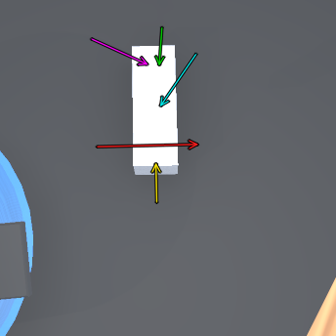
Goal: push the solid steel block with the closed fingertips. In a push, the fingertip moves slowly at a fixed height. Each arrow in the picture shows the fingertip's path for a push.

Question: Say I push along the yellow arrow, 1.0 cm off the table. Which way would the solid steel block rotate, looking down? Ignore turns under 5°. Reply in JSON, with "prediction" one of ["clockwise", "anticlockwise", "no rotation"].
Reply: {"prediction": "no rotation"}

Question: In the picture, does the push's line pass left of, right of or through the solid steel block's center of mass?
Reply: Through it

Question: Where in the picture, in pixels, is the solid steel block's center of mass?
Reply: [154, 110]

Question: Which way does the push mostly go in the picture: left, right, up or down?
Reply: up

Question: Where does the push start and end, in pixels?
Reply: From [156, 202] to [155, 164]
